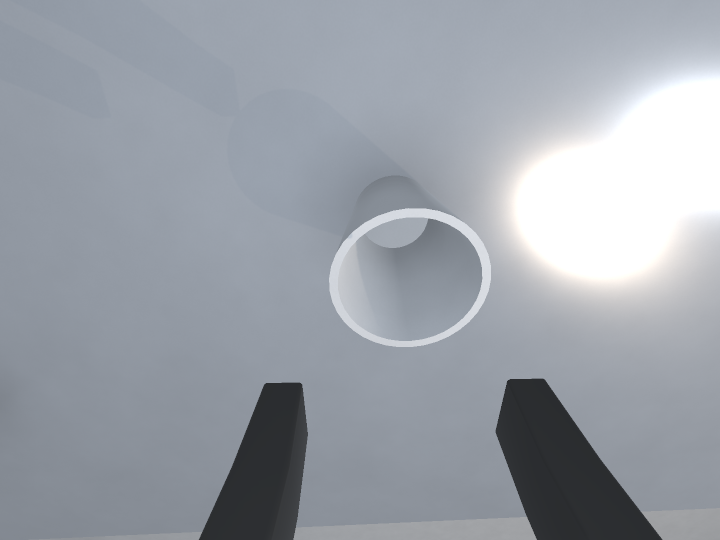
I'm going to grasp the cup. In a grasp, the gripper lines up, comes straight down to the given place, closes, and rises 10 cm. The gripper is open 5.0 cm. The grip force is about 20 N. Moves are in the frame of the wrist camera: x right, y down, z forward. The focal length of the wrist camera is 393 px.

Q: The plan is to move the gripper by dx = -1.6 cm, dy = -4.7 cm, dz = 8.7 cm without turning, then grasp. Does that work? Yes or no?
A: Yes

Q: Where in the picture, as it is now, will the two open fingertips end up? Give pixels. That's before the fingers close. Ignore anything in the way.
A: [298, 247] and [402, 246]

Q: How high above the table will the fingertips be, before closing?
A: 4.3 cm

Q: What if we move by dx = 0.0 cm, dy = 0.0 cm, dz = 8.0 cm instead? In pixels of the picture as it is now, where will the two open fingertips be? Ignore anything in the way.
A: [329, 348] and [438, 346]

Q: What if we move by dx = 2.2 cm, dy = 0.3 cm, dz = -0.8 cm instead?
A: [394, 434] and [607, 430]

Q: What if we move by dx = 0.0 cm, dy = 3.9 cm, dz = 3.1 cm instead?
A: [318, 494] and [467, 492]

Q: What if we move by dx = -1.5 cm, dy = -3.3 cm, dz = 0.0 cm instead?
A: [246, 283] and [442, 280]
